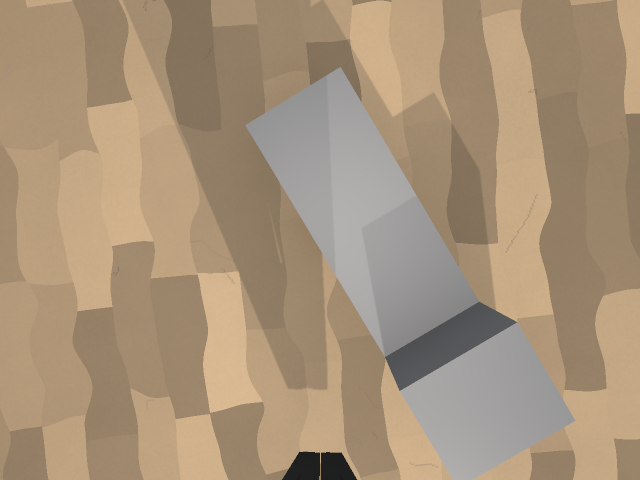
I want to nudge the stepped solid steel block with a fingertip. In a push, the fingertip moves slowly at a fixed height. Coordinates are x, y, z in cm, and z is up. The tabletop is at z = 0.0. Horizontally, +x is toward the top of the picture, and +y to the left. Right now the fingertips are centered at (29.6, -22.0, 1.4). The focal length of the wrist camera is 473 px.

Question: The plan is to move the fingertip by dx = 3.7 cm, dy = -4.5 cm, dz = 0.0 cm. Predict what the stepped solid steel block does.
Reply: It slides, and turns counterclockwise by about 40° (seen from above).
